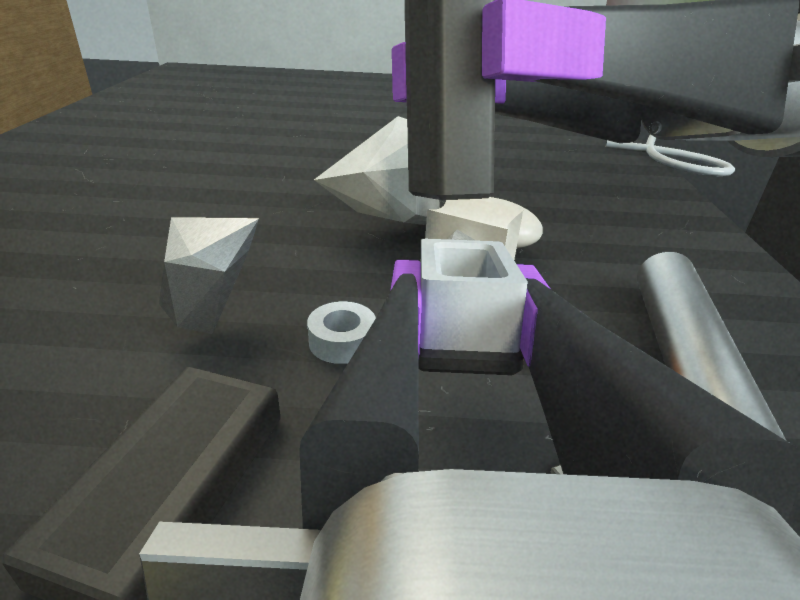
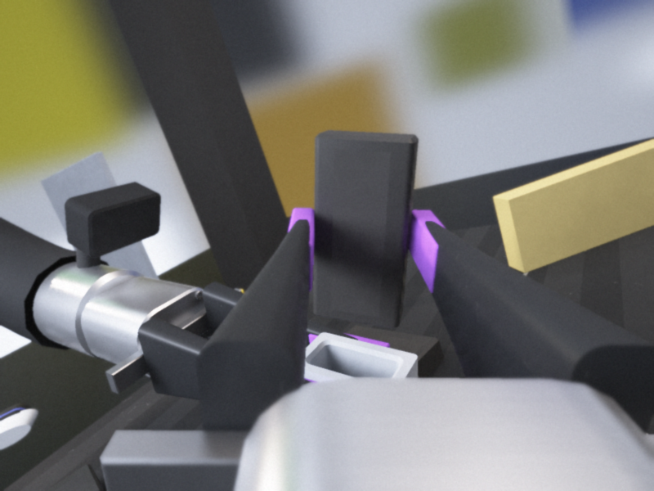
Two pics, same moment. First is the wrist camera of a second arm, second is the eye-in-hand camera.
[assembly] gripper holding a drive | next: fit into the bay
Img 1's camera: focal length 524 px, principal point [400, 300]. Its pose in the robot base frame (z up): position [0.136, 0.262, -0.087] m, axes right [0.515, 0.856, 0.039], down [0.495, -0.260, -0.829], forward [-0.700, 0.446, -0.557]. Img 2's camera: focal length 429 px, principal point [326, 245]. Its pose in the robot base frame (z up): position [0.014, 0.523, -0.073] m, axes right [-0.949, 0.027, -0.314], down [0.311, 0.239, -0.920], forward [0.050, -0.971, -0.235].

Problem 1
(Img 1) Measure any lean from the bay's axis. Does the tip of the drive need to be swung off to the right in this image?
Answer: No.
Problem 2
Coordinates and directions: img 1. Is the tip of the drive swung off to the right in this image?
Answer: Yes.
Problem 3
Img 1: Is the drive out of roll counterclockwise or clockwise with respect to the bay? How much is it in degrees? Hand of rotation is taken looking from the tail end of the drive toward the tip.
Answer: 14 degrees counterclockwise
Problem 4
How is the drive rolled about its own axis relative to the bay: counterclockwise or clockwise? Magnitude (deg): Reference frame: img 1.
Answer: 14 degrees counterclockwise
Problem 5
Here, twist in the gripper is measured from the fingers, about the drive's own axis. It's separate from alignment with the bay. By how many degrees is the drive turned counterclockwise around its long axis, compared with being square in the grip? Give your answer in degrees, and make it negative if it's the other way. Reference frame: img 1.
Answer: -17
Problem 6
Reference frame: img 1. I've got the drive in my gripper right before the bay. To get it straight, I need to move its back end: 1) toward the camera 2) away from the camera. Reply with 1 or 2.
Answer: 1
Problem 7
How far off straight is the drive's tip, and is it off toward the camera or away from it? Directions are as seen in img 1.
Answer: 5°, toward the camera
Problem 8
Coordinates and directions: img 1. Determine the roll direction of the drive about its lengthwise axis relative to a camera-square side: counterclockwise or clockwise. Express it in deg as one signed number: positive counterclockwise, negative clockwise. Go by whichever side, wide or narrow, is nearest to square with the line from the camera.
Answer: 17
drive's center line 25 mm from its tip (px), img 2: [360, 260]
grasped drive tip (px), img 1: [447, 196]
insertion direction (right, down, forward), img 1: [-0.03, 0.94, 0.34]
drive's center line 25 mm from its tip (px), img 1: [446, 107]
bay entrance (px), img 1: [467, 257]
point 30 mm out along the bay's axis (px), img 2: [347, 298]
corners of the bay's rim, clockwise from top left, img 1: [438, 242], [487, 244], [504, 276], [442, 274]
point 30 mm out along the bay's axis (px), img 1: [475, 157]
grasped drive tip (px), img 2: [358, 314]
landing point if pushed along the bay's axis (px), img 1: [443, 256]
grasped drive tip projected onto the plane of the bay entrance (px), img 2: [361, 350]
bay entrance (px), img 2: [353, 360]
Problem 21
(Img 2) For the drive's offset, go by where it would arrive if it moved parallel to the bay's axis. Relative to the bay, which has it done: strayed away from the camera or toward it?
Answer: away
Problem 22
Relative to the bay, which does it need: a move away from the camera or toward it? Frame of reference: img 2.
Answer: toward
